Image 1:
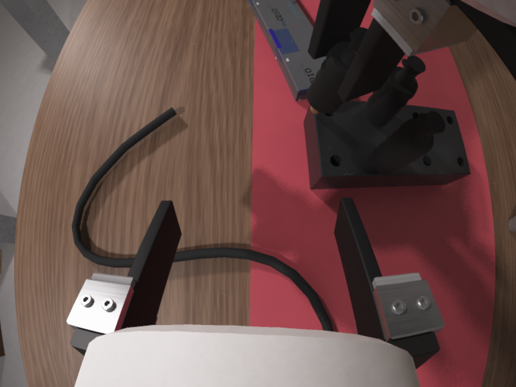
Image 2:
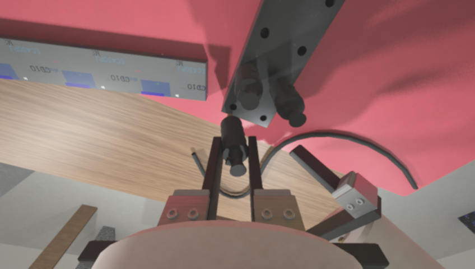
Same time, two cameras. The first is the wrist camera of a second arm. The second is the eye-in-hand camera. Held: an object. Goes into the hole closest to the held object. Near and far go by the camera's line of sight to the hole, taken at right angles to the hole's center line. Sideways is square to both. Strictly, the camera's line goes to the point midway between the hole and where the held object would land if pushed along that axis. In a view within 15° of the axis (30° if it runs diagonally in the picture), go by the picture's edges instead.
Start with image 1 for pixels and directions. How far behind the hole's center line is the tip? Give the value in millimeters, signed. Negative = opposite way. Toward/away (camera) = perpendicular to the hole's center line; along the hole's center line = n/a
-4.3
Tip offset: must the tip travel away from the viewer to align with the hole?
yes
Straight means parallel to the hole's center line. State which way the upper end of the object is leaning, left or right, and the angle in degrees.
Right, 6.4 degrees
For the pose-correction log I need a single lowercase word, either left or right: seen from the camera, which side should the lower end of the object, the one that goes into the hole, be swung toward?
right
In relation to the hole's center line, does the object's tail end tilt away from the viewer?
no
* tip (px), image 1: (315, 109)
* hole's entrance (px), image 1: (328, 111)
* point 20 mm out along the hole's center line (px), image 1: (338, 92)
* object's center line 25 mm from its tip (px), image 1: (330, 88)
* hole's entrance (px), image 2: (233, 107)
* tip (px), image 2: (230, 116)
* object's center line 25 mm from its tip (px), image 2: (232, 131)
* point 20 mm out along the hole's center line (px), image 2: (232, 118)
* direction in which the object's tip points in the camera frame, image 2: [-0.10, -0.56, 0.82]
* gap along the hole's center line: 2.8 mm
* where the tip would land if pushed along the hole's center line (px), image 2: (230, 114)
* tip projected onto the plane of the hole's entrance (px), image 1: (314, 111)
